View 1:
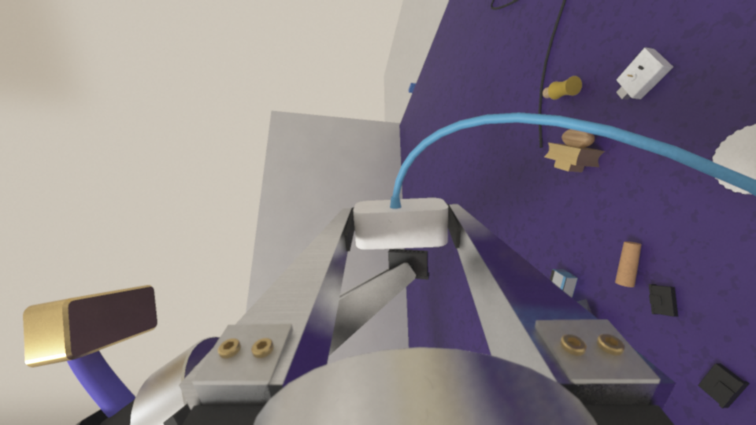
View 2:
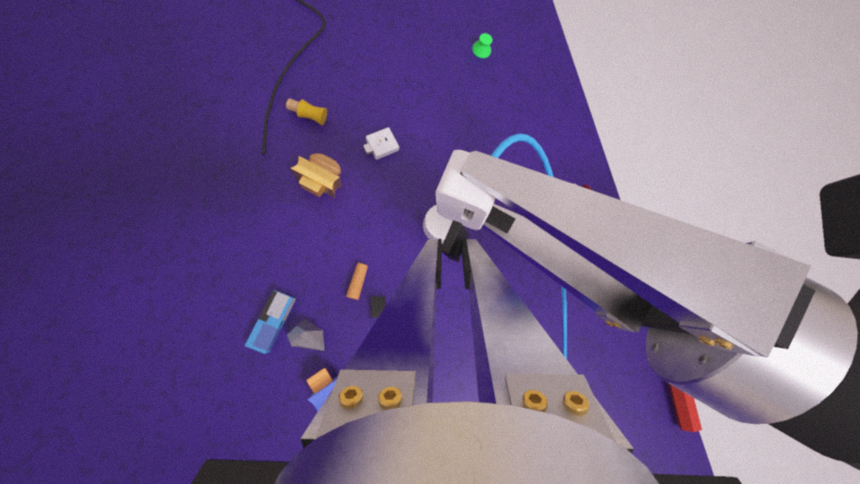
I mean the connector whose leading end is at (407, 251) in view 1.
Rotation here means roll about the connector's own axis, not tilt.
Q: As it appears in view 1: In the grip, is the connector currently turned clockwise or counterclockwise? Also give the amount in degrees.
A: Clockwise, 14°
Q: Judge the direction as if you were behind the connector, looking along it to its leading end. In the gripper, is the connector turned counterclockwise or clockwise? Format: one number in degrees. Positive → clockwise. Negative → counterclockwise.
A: -14
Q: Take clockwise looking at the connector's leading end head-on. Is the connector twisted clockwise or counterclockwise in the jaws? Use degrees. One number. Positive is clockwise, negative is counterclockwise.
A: 14
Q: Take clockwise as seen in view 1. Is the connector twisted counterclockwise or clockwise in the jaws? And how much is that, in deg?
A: Clockwise, 14°
